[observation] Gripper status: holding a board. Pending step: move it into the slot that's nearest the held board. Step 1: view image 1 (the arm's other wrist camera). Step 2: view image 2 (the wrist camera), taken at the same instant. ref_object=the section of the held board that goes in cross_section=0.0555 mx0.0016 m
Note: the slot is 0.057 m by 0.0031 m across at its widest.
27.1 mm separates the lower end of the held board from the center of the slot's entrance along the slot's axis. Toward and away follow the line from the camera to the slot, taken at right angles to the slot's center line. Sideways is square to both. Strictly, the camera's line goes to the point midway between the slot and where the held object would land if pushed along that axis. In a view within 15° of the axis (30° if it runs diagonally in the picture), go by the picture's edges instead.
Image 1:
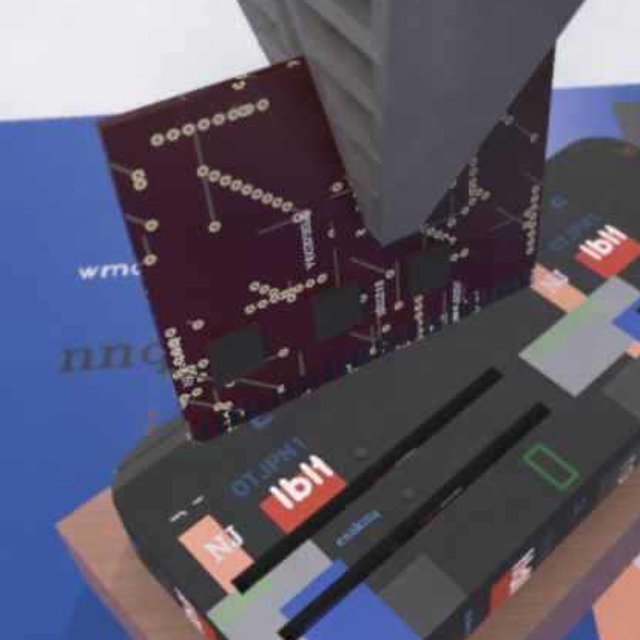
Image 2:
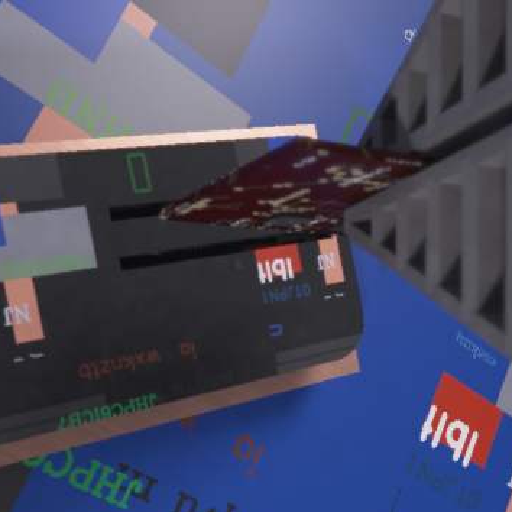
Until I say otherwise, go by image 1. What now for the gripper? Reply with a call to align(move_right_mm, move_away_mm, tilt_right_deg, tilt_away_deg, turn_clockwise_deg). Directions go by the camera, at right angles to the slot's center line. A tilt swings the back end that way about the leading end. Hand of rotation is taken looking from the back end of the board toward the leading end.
align(-0.7, -1.1, 0, -2, -12)
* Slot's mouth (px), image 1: (379, 469)
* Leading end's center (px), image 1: (375, 356)
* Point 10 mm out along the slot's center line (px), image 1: (376, 433)
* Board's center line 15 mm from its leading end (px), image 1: (369, 280)
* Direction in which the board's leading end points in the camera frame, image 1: [-0.01, 0.72, 0.69]
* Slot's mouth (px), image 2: (233, 246)
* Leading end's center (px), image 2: (289, 227)
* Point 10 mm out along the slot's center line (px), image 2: (254, 239)
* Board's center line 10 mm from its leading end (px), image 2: (316, 219)
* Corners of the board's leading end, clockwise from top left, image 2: (162, 211), (397, 233), (397, 241), (162, 220)
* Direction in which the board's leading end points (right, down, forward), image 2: [-0.42, 0.00, 0.91]
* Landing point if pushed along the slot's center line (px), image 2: (229, 249)
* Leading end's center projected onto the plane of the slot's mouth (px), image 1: (383, 463)

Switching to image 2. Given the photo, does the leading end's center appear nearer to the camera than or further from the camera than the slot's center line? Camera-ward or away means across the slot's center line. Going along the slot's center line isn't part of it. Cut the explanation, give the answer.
Nearer

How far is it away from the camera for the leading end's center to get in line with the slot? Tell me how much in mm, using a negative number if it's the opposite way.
1.3
